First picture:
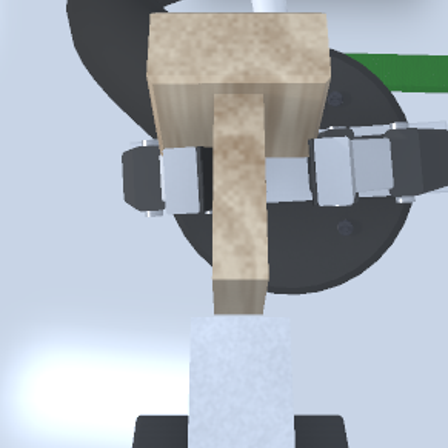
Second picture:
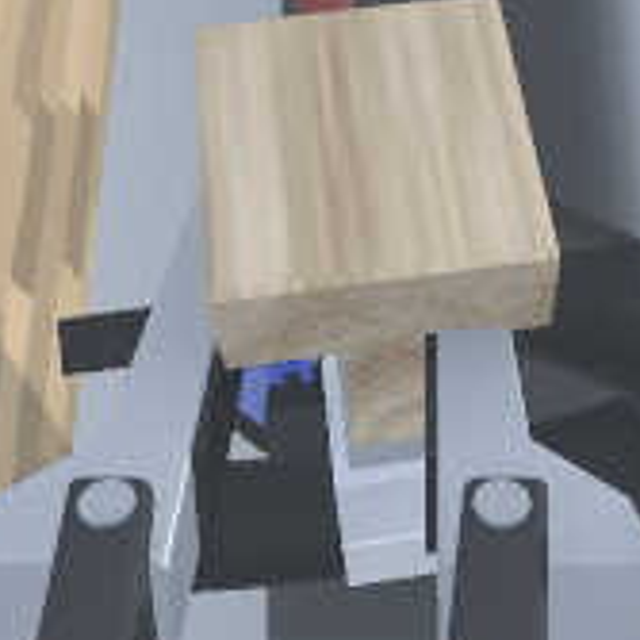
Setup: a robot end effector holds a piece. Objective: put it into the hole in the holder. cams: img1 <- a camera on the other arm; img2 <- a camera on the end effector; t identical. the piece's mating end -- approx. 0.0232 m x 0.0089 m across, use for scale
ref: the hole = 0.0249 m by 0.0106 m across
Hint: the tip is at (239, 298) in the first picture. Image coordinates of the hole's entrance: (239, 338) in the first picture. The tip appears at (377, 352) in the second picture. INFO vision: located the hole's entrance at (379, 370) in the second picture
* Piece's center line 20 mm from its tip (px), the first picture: (238, 189)
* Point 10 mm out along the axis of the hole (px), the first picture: (238, 278)
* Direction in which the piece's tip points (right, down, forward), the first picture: [0.00, 0.86, -0.51]
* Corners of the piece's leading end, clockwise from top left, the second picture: (333, 275), (400, 266), (426, 436), (353, 446)
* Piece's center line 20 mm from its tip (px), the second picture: (373, 274)
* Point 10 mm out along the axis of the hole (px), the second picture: (377, 335)
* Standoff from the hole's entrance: 6.8 mm
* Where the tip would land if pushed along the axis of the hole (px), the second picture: (379, 375)
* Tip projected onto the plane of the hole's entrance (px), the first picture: (239, 339)
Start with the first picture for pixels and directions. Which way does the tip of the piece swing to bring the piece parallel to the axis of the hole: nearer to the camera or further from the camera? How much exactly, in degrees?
0 deg
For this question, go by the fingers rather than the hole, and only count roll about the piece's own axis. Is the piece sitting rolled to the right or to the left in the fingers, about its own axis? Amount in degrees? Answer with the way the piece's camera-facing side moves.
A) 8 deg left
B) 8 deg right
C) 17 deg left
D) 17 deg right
B
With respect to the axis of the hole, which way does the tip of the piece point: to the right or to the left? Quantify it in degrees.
0 deg
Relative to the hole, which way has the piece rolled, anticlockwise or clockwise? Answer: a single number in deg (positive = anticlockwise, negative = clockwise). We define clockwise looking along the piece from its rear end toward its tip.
0
